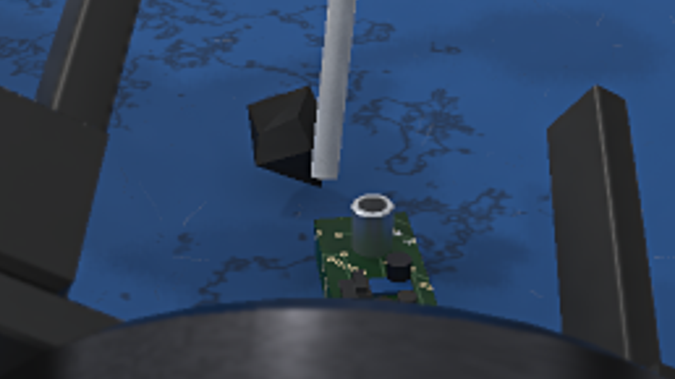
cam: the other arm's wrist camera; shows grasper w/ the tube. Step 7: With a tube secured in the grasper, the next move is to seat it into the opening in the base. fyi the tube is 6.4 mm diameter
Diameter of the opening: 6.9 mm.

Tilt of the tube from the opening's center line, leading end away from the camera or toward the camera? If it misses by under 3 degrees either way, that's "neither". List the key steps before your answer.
If it were straight, the tube would be seen about 59° from end-on
It's seen about 79° from end-on
Its rear end leans 79 - 59 = 20° away from the camera, so its leading end points toward the camera
Answer: Toward

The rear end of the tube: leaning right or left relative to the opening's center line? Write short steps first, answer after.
Leading end at (324,176)
30 mm back along its center line: (337,50)
If it were straight, that would be at (322,62)
The difference has a component of 13.8 px right
At about 4.38 px/mm, that's 13.8 / 4.38 = 3.2 mm
Its rear end leans asin(3.2 / 30) = 6° that way, so its leading end points left
Answer: Right

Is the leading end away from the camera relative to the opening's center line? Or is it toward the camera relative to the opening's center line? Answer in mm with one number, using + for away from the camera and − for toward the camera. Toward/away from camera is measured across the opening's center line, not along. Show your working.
Leading end at (324,176), opening at (372,204)
Gap along the axis ≈ 5.0 mm
Pushed straight in, it lands at (324,194)
Its miss has a component of 10.1 px away from the camera
Scale that way ≈ 2.26 px/mm
Offset = 10.1 / 2.26 = 4.5 mm
Answer: 4.5
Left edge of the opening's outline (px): (358,204)
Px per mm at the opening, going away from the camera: 2.3
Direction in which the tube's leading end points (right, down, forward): [-0.11, 0.98, 0.14]
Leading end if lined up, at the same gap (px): (372,186)
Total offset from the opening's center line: 12.2 mm
